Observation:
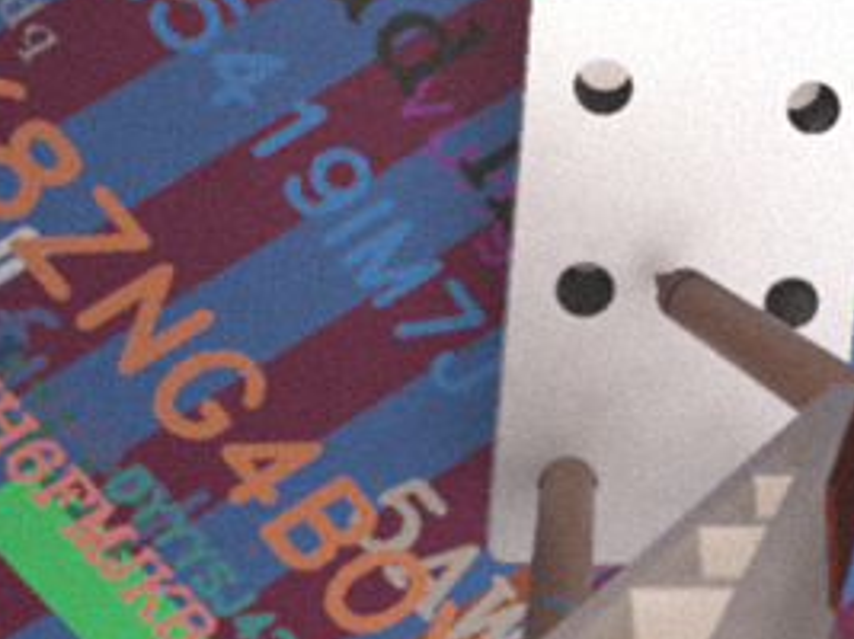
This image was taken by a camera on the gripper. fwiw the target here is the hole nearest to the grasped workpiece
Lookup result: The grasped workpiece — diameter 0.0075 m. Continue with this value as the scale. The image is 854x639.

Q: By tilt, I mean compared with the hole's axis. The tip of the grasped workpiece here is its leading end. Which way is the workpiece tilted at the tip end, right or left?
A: Left
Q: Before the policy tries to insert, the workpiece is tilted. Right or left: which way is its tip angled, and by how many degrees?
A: Left, 16 degrees
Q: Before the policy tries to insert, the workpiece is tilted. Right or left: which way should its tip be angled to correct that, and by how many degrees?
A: Right, 16 degrees
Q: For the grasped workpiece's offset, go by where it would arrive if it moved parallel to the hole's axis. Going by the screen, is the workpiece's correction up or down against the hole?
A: The correction is down on the screen.
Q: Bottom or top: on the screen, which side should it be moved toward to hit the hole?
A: bottom
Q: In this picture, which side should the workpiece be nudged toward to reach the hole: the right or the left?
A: It should be nudged toward the left.
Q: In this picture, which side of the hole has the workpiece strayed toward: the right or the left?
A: It has strayed toward the right.
